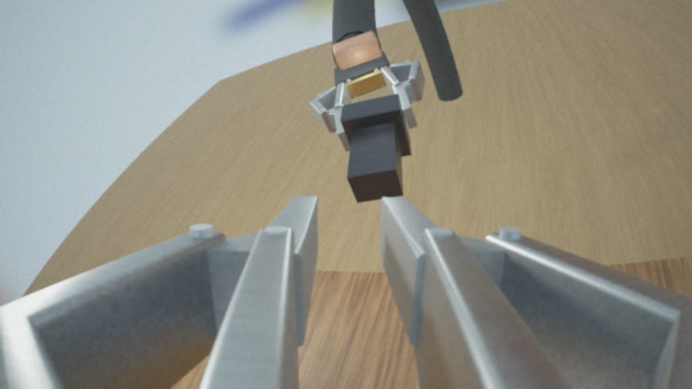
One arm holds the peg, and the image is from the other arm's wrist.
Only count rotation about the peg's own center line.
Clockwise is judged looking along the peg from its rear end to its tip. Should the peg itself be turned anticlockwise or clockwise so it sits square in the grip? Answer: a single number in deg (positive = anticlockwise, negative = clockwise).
-4
